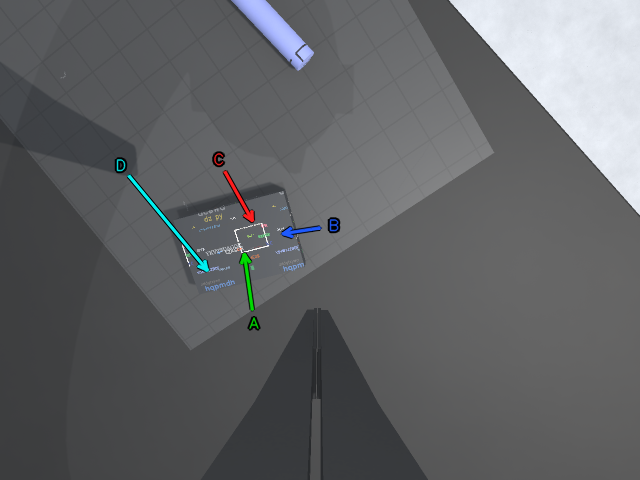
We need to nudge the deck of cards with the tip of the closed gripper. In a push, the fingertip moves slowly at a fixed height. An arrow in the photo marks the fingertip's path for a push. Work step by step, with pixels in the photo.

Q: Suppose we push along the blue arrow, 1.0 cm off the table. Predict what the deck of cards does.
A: Center of mass: (242, 241)
Path: (319, 228) to (283, 233)
Looking along the push, its line passes 0.2 cm right of the center of mass.
That leaves almost no lever to turn it.
Answer: It slides along with almost no turn.
